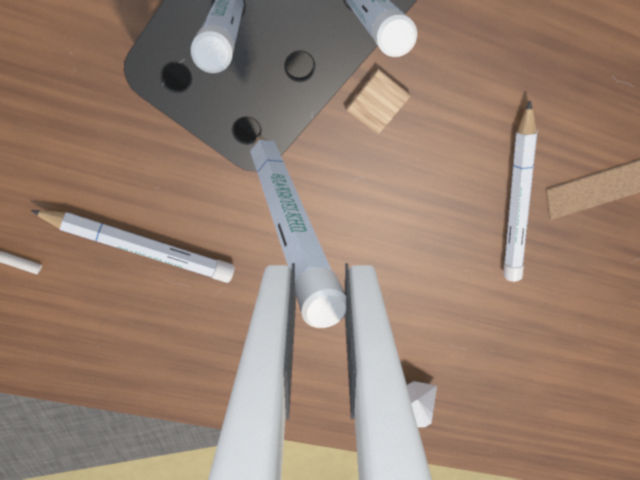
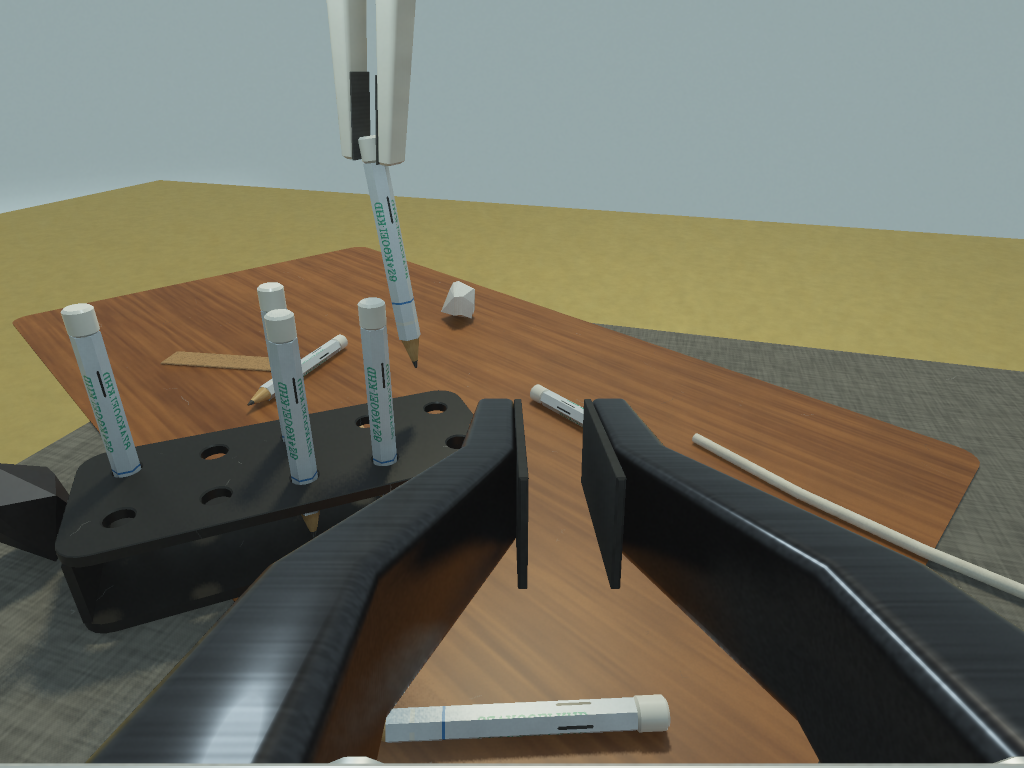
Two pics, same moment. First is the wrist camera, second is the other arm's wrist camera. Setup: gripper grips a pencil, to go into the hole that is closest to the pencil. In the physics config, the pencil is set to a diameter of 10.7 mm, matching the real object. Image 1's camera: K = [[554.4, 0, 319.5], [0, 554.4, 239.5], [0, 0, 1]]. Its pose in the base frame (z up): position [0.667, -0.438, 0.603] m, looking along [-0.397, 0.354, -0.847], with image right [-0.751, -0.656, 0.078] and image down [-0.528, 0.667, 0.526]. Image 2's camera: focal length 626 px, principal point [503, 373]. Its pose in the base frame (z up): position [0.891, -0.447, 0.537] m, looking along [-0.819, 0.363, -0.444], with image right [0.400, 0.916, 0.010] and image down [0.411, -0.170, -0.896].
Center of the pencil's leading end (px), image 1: [258, 136]
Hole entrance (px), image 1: [246, 130]
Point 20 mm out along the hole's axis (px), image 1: [244, 149]
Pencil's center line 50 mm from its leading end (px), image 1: [281, 195]
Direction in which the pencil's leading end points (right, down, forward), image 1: [-0.23, -0.51, 0.83]
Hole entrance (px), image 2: [435, 407]
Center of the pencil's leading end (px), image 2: [416, 367]
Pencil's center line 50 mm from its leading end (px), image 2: [396, 267]
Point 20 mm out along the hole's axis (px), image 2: [433, 372]
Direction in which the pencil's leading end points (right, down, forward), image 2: [0.13, 0.91, 0.38]
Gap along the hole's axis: 24.4 mm
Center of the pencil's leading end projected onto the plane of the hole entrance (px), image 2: [418, 410]
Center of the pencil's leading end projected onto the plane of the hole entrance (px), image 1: [259, 115]

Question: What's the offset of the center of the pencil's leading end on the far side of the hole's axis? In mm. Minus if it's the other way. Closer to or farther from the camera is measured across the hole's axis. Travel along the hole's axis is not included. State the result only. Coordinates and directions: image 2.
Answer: -2.4

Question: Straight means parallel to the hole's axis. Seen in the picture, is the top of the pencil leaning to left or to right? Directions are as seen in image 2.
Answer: left

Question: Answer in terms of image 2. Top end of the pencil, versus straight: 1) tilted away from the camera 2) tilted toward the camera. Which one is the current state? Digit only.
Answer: 1
